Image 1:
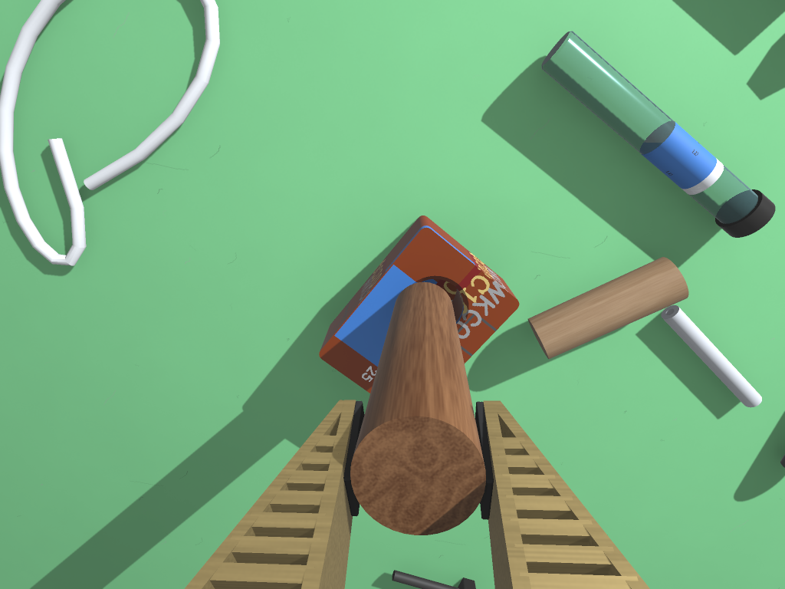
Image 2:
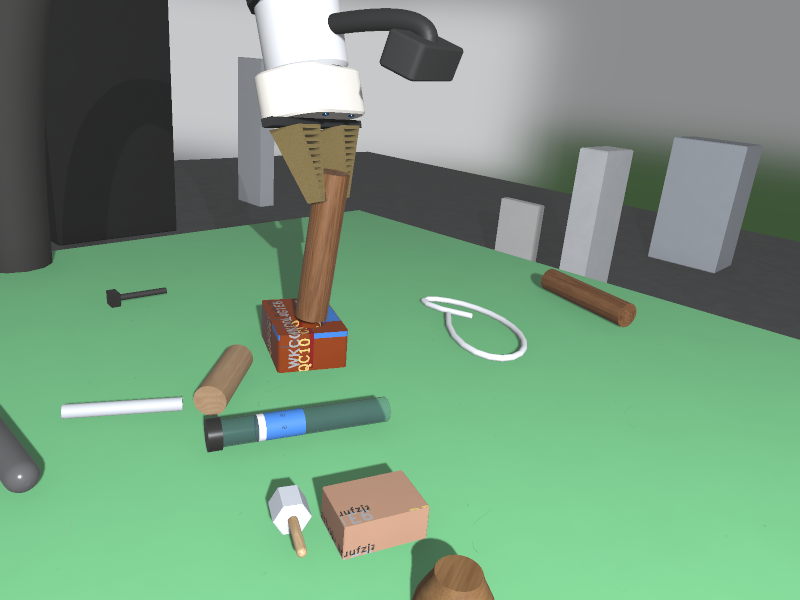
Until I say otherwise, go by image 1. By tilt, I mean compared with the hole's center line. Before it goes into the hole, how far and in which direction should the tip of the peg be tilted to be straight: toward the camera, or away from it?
6° toward the camera
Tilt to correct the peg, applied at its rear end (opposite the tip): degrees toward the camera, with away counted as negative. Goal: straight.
-6°
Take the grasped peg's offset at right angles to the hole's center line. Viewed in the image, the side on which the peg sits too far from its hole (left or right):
Left
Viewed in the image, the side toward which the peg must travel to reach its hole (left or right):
Right
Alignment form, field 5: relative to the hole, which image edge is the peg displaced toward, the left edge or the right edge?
Left edge
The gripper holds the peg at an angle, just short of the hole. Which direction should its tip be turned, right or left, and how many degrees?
Left, 2 degrees
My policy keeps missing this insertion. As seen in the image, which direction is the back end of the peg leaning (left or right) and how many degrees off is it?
Left, 2 degrees
